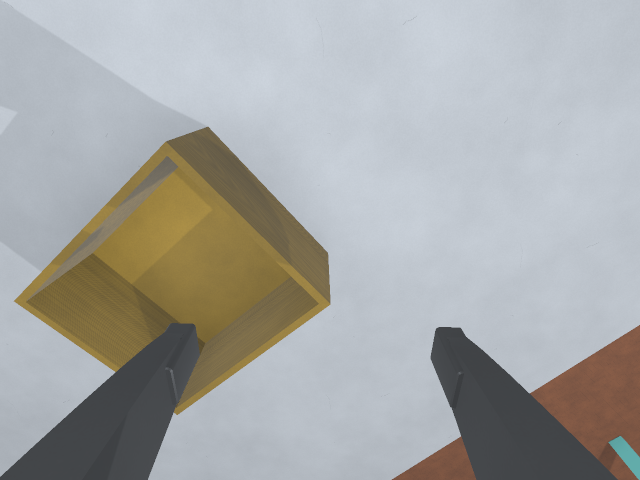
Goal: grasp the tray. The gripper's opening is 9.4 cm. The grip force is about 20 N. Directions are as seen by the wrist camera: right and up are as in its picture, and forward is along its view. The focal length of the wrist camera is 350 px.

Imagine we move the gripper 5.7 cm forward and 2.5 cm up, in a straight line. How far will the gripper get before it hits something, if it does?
All the way
